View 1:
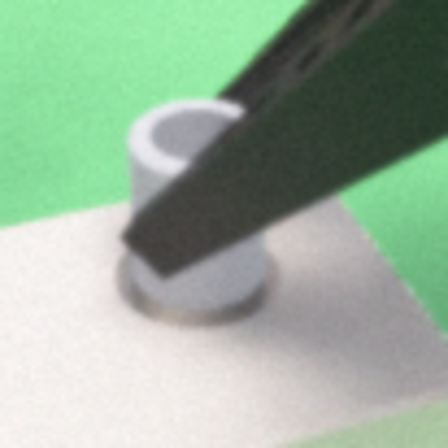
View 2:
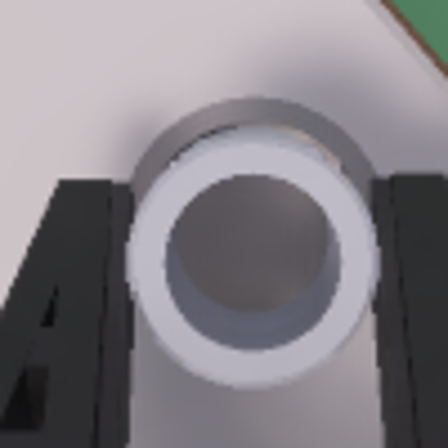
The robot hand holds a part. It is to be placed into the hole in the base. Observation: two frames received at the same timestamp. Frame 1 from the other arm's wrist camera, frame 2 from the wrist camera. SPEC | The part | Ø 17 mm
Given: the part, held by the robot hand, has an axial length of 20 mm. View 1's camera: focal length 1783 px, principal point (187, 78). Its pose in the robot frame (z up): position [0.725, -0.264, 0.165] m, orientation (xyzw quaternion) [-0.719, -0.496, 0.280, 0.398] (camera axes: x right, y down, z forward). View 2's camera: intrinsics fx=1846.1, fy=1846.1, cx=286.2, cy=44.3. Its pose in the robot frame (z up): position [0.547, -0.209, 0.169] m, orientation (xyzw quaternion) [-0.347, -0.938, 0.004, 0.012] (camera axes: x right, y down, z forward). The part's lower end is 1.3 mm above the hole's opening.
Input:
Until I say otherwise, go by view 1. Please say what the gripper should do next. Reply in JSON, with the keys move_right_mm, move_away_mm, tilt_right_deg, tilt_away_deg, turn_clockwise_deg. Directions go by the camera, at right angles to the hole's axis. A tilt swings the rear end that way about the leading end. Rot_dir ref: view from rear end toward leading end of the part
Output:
{"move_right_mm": -0.1, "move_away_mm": 0.2, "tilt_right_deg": 0, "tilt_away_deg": 0, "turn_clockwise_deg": 0}
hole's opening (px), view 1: (197, 274)
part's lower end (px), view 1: (198, 267)
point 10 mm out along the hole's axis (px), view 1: (197, 211)
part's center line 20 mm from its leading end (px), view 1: (197, 137)
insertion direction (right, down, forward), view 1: [0.01, 0.85, 0.53]
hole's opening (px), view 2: (254, 232)
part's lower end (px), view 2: (252, 236)
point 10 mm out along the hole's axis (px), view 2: (254, 244)
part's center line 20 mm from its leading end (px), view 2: (253, 262)
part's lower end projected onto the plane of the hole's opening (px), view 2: (252, 234)
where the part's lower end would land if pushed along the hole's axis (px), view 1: (198, 275)
